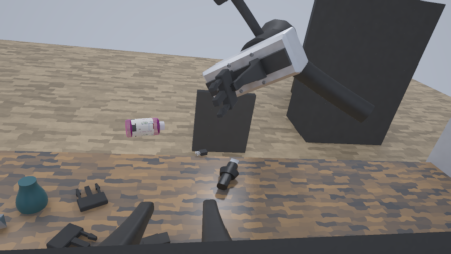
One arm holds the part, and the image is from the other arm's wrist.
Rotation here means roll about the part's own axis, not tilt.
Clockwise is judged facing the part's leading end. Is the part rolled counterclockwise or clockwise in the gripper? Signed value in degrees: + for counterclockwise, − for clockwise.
-13
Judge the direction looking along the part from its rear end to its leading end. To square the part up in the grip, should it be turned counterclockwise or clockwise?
Clockwise
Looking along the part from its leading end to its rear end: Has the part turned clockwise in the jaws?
Yes
